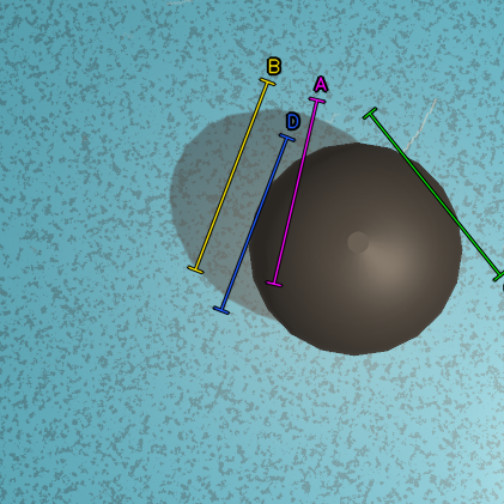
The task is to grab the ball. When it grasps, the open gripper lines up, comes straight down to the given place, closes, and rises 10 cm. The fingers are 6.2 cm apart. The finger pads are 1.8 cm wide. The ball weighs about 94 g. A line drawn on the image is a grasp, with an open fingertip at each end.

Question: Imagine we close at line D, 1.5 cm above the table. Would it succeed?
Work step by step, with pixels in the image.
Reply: Open fingertips: (221, 310) and (287, 137)
Way in: clear.
The fingers overlap it by 3.9 cm from their tips.
They only catch its edge, so the first finger pushes it aside.
Answer: No
